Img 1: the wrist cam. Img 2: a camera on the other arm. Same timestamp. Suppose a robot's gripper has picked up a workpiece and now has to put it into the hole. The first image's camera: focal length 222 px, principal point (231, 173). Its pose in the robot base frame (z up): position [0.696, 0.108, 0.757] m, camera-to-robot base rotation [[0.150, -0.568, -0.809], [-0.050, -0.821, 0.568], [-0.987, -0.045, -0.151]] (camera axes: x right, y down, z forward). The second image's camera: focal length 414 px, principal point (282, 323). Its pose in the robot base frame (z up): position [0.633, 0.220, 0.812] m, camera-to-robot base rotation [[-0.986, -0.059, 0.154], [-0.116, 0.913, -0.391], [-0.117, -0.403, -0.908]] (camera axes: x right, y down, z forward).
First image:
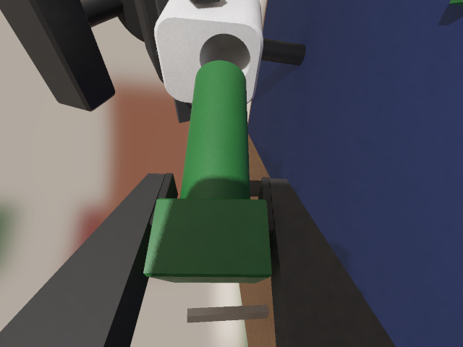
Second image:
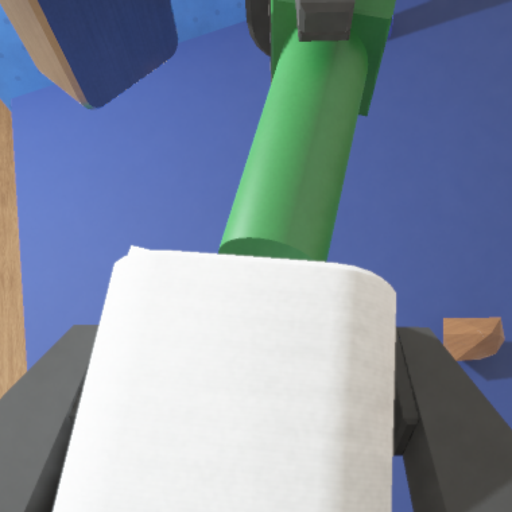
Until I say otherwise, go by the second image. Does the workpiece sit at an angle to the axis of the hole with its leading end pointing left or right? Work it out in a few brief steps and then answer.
Leading end at (270, 267)
50 mm back along its center line: (323, 66)
If it were straight, that would be at (296, 53)
The difference has a component of 28.5 px right
At about 4.66 px/mm, that's 28.5 / 4.66 = 6.1 mm
Its back end leans asin(6.1 / 50) = 7° that way, so its leading end points left
Final answer: left
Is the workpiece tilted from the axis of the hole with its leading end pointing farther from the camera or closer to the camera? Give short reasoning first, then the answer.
Leading end at (270, 267)
50 mm back along its center line: (323, 66)
If it were straight, that would be at (296, 53)
The difference has a component of 6.2 px farther from the camera
At about 4.24 px/mm, that's 6.2 / 4.24 = 1.5 mm
Its back end leans asin(1.5 / 50) = 2° that way, so its leading end points closer to the camera
Final answer: closer
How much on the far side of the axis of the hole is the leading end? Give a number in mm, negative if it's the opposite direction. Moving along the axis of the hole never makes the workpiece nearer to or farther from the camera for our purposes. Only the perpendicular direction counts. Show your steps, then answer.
The second image: leading end at (270, 267), hole at (245, 321)
The first image: leading end at (220, 83), hole at (224, 61)
Let g be the gap along the axis, d the offset away from the second image's camera, and s the offset to the right in the second image
s ≈ 3.1 mm
In the second image it looks 10.0 mm out along the axis: 0.96 g - 0.29 d + 0.01 s = 10.0
In the first image it looks -0.5 mm across the axis (right is positive): 0.97 d + 0.23 s = -0.5
Solving: g = 10.0 mm, d = -1.3 mm
Final answer: -1.3
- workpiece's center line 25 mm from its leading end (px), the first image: (218, 137)
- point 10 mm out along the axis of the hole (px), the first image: (223, 75)
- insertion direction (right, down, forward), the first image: [0.05, -0.81, 0.58]
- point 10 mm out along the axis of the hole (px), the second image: (252, 268)
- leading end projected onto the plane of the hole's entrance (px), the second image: (263, 322)
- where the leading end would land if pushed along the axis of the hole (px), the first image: (222, 69)
